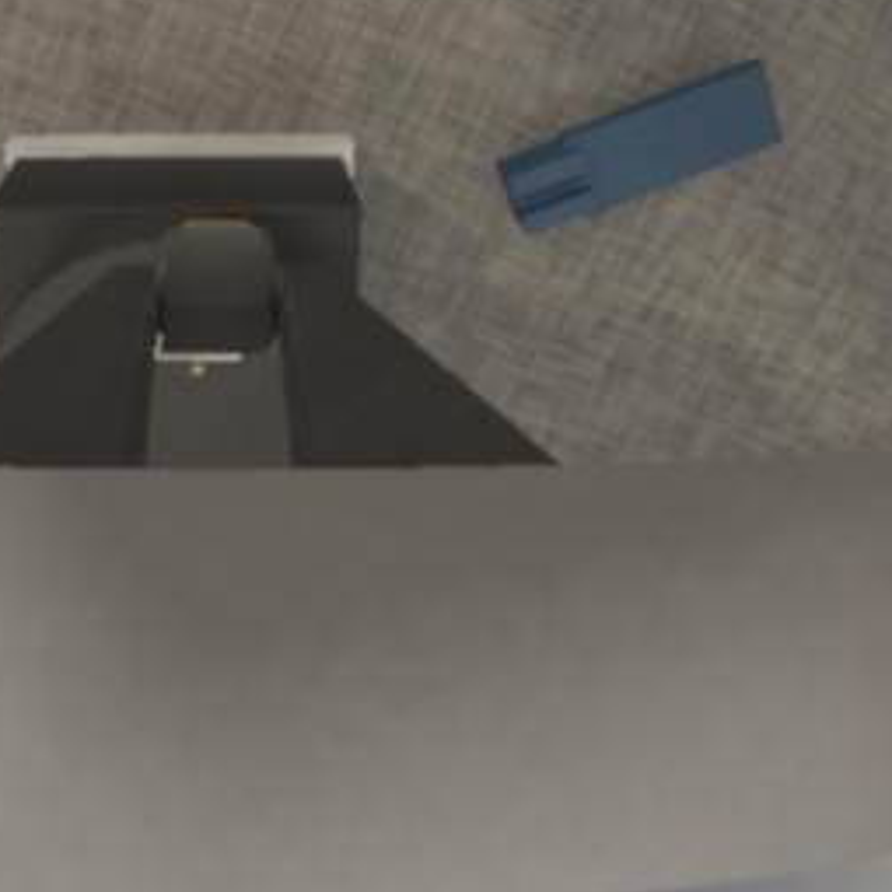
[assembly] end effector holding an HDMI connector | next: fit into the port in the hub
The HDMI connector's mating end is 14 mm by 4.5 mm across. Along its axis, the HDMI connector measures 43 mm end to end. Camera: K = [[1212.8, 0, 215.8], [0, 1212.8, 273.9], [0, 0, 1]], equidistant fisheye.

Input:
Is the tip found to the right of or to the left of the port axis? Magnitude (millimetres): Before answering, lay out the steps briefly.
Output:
Tip at [217, 233], port at [197, 343]
Gap along the axis ≈ 10.5 mm
Pushed straight in, it lands at [217, 214]
Its miss has a component of 18.0 px to the right
Scale that way ≈ 5.45 px/mm
Offset = 18.0 / 5.45 = 3.3 mm
=> 3.3 mm right
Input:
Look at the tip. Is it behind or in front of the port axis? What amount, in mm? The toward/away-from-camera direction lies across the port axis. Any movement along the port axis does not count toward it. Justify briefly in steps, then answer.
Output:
Tip at [217, 233], port at [197, 343]
Gap along the axis ≈ 10.5 mm
Pushed straight in, it lands at [217, 214]
Its miss has a component of 129.6 px toward the viewer
Scale that way ≈ 5.11 px/mm
Offset = 129.6 / 5.11 = 25.4 mm
=> 25.4 mm in front
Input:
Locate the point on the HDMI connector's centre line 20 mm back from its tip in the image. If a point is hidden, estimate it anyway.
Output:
[217, 273]
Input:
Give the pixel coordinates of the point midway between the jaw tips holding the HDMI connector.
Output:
[218, 293]
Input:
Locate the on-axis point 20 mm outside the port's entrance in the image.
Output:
[195, 390]
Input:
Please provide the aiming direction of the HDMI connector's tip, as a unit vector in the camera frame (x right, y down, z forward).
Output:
[0.00, -0.35, 0.94]
